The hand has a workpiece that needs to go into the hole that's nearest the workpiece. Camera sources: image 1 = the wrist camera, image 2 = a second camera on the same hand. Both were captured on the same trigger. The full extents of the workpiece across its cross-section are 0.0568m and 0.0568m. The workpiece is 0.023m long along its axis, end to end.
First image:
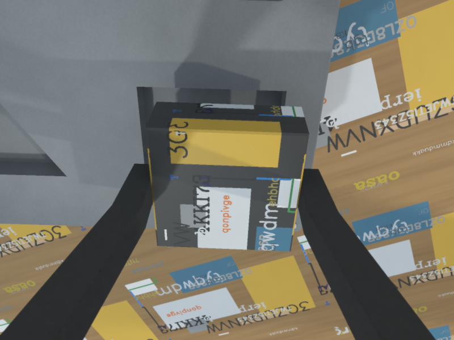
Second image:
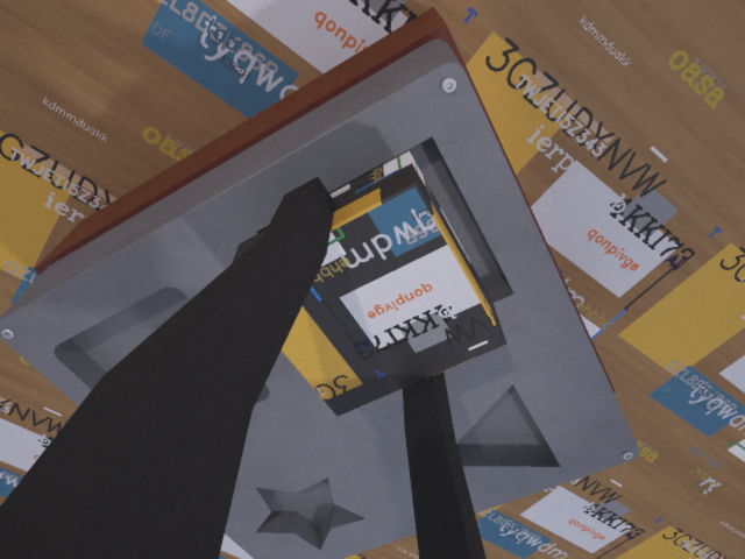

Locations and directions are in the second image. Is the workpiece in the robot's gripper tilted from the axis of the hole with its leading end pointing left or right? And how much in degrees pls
Left, 1°

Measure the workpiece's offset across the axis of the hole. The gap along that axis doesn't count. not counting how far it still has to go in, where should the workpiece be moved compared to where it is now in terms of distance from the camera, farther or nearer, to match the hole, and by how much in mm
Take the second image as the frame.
farther, 5 mm
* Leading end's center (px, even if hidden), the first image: (227, 164)
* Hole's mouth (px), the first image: (211, 153)
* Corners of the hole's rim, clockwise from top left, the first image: (136, 86), (286, 91), (273, 208), (148, 204)
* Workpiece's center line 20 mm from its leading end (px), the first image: (225, 191)
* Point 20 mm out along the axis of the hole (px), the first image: (208, 177)
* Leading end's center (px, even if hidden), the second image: (370, 272)
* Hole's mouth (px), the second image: (389, 263)
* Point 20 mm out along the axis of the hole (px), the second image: (391, 297)
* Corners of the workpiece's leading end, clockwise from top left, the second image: (242, 243), (408, 153), (489, 298), (340, 366)
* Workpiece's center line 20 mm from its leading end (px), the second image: (371, 309)
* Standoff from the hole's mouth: 14 mm
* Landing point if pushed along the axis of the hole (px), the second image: (370, 250)
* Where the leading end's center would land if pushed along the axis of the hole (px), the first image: (227, 148)
